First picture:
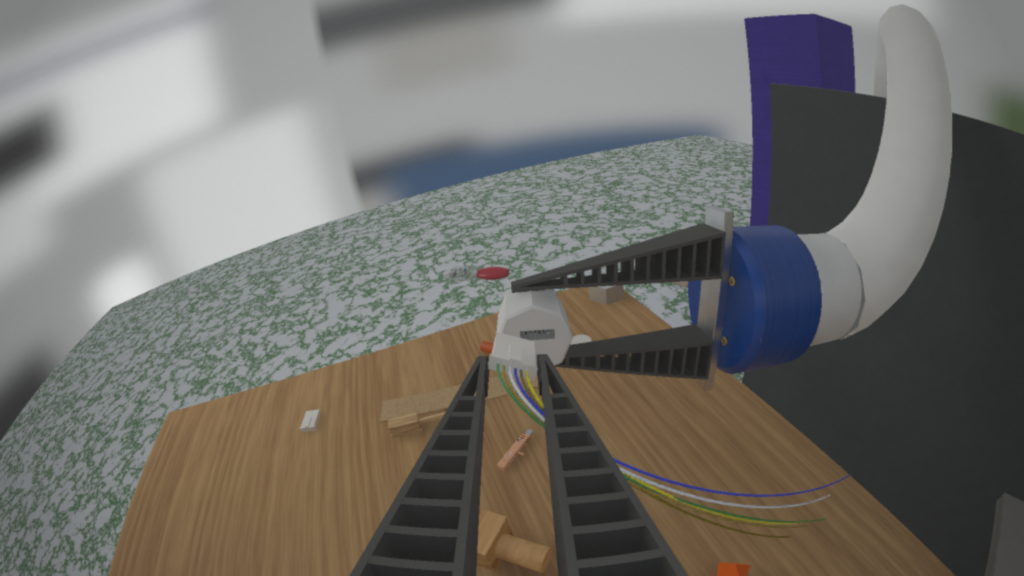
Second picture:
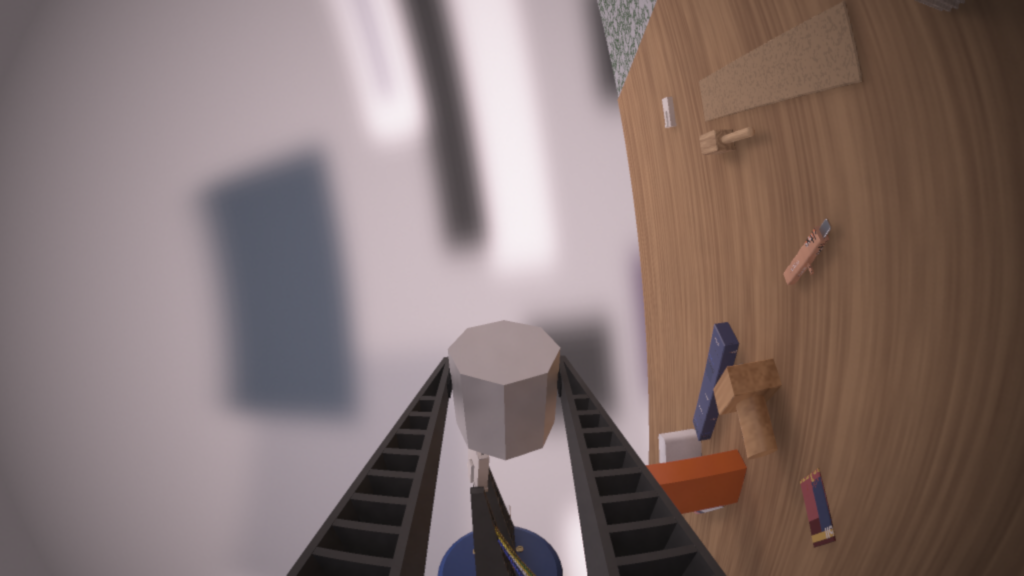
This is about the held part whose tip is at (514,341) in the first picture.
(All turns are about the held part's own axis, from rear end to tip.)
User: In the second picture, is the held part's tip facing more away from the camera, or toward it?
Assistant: toward
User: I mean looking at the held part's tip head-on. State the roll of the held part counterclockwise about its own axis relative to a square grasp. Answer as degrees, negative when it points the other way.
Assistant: 16.9
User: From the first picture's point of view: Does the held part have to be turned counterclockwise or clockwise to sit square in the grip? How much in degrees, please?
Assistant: 16.9 deg counterclockwise
